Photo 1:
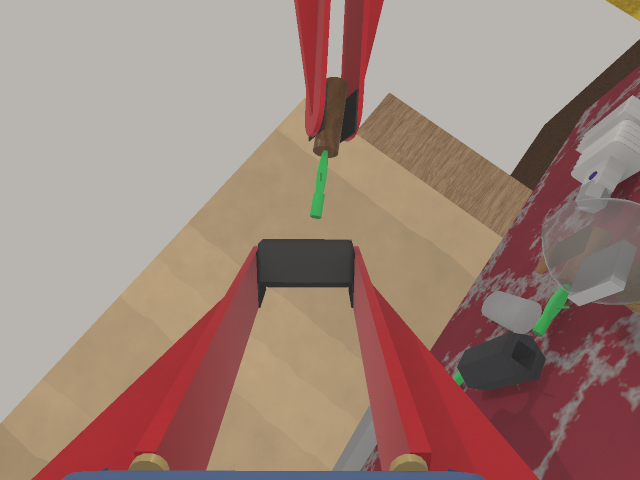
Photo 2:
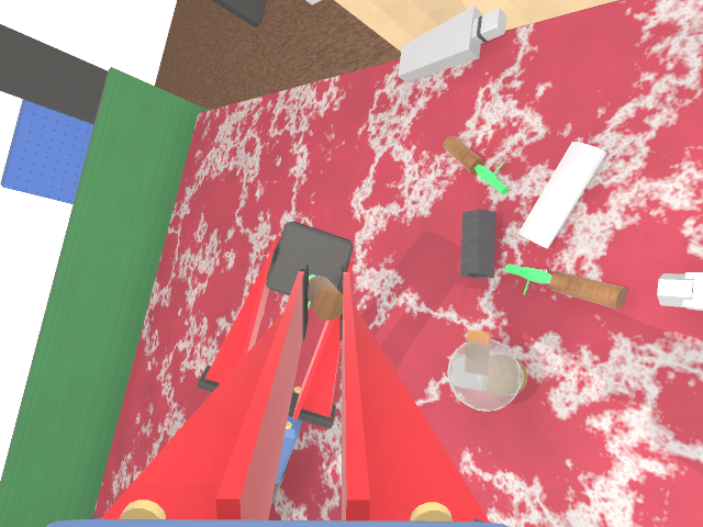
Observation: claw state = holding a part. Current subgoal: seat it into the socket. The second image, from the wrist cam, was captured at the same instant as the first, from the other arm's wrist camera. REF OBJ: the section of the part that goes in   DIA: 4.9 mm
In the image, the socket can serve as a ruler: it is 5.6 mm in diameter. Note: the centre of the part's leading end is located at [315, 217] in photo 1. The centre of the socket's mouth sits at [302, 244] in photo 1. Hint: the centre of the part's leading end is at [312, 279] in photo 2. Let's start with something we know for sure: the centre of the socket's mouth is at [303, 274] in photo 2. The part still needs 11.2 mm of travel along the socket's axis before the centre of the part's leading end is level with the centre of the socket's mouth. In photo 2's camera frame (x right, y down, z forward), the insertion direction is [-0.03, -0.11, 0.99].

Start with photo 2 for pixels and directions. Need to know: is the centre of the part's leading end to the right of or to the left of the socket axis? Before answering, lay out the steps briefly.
Tip at [312, 279], socket at [303, 274]
Gap along the axis ≈ 11.2 mm
Pushed straight in, it lands at [313, 276]
Its miss has a component of 10.6 px right
Scale that way ≈ 2.05 px/mm
Offset = 10.6 / 2.05 = 5.2 mm
So: Right
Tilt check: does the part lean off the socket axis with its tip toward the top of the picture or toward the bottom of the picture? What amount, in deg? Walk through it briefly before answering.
Tip at [312, 279]
50 mm back along its center line: [325, 298]
If it were straight, that would be at [303, 300]
The difference has a component of 1.9 px toward the top of the picture
At about 2.79 px/mm, that's 1.9 / 2.79 = 0.7 mm
Its tail end leans asin(0.7 / 50) = 1° that way, so its tip points toward the bottom of the picture
So: 1° down
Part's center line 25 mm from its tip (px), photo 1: [324, 160]
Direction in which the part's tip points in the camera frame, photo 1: [-0.14, 0.96, -0.23]
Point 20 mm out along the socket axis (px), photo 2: [299, 280]
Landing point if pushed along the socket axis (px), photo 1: [315, 244]
